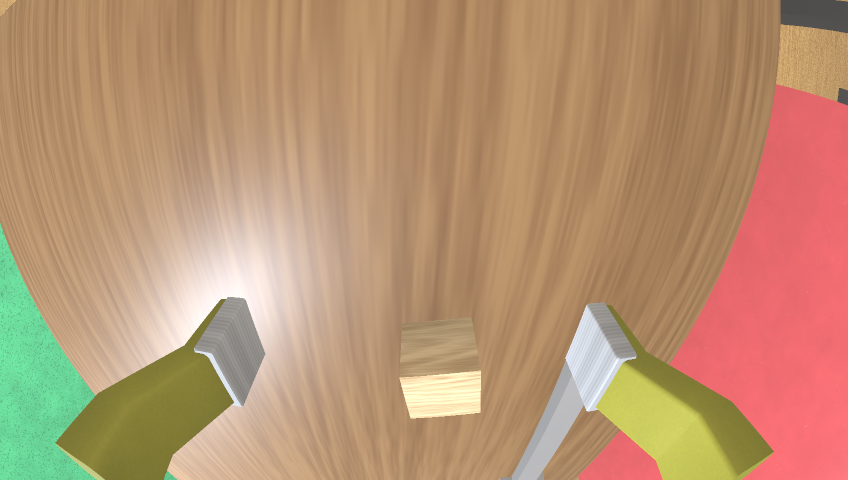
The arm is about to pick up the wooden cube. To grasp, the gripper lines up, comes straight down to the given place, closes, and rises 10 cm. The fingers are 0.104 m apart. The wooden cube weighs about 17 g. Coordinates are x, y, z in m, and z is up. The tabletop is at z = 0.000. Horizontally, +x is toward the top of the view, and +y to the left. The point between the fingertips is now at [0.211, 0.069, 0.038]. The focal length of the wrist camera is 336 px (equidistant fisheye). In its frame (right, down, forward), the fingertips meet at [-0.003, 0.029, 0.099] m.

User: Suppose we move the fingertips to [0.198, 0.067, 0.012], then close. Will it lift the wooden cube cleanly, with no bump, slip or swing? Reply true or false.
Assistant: false

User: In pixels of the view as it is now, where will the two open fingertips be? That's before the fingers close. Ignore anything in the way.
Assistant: [291, 307] and [549, 311]

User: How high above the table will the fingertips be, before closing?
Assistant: 0.012 m
